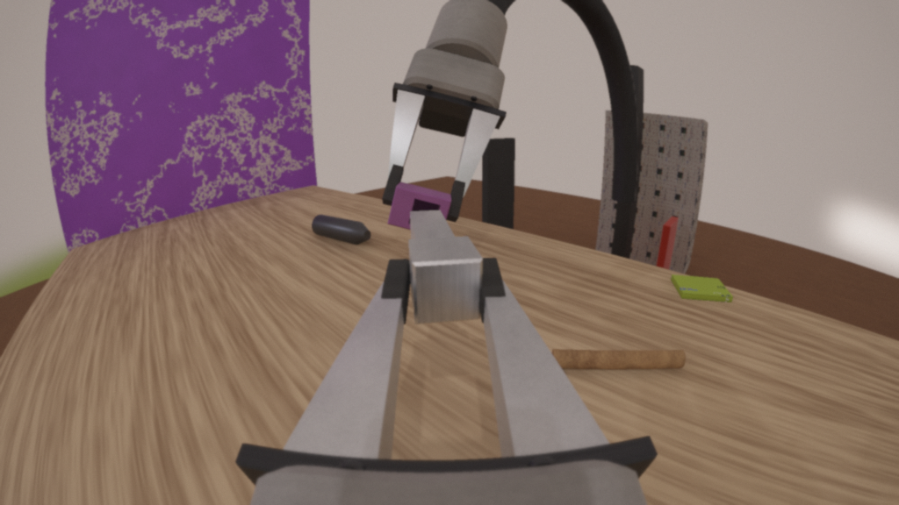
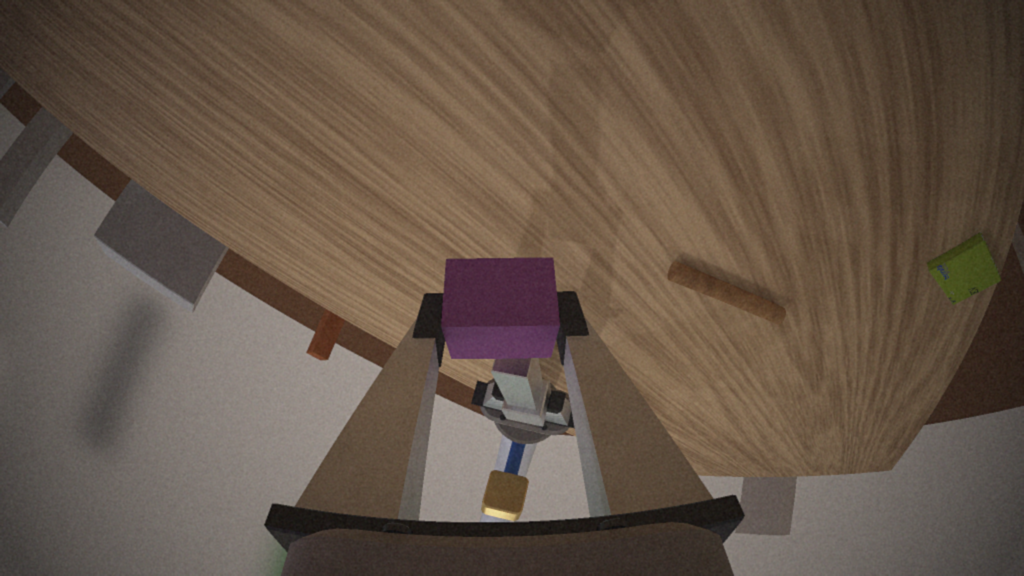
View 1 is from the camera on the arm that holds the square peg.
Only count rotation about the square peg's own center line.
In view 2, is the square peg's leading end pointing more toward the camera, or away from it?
Toward
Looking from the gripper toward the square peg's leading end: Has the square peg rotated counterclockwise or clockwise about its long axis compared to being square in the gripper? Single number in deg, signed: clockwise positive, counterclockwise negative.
0.2
